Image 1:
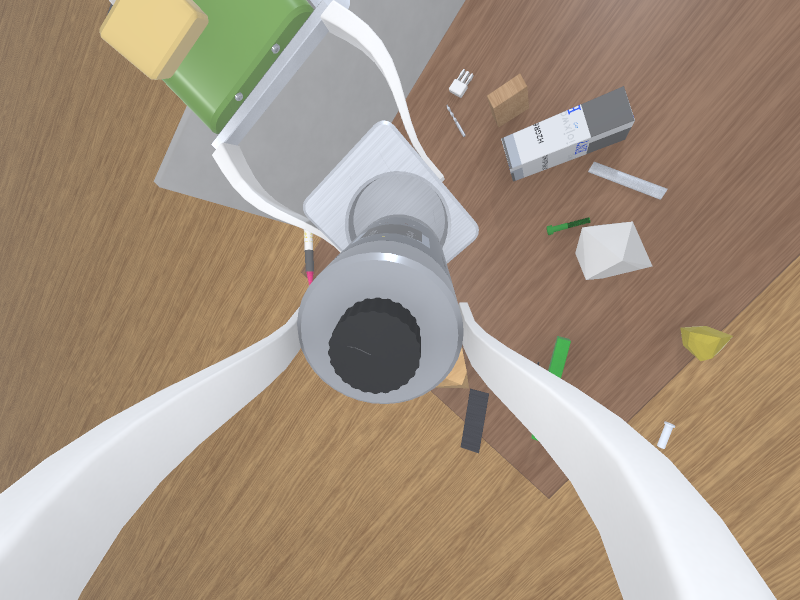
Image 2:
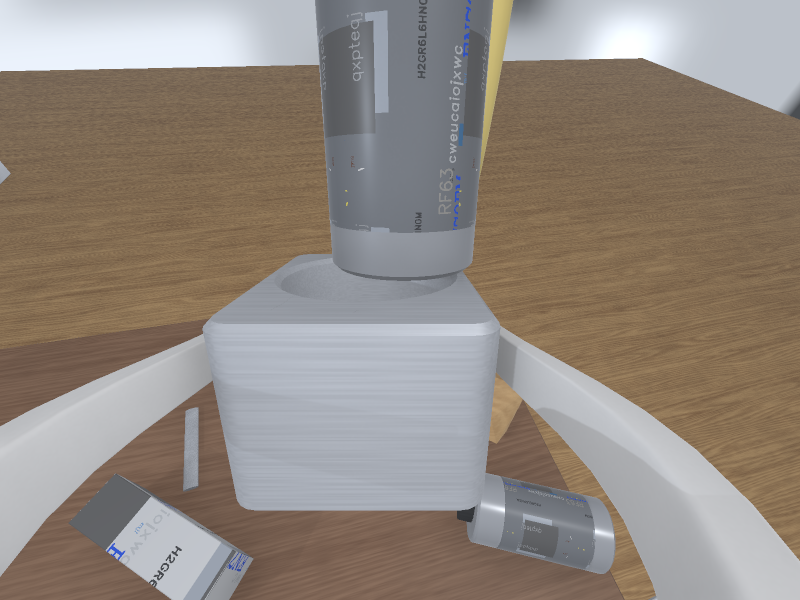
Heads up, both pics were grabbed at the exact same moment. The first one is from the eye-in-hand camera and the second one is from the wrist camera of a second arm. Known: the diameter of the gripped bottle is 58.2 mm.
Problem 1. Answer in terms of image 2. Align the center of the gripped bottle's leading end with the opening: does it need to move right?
No
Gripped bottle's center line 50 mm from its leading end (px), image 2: [403, 131]
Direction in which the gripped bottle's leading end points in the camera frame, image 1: [0.06, -0.35, 0.94]
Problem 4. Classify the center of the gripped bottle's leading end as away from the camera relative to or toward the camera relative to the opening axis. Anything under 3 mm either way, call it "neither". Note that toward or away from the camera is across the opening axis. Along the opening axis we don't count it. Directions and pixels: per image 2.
Away
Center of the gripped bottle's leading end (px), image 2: [402, 261]
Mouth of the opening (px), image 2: [367, 273]
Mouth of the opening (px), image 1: [397, 227]
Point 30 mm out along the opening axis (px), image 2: [365, 191]
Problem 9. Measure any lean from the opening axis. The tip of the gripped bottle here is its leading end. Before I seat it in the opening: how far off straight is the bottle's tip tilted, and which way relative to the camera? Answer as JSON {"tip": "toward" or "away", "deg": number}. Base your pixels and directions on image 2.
{"tip": "away", "deg": 2}
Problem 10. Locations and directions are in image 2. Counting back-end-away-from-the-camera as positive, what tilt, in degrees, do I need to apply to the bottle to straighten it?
2 degrees
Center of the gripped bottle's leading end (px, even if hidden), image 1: [398, 259]
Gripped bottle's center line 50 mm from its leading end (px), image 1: [393, 281]
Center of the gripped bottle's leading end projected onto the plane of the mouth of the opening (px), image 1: [398, 258]
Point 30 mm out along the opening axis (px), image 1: [395, 237]
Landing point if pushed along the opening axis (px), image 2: [402, 264]
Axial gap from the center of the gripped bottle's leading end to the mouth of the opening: 1 mm
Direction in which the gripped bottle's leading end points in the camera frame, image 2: [0.00, 0.94, 0.35]
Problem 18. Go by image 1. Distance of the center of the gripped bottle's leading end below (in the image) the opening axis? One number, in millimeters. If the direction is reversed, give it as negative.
20
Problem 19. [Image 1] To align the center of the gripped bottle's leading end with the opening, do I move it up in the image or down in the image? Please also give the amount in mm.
Up, 20 mm
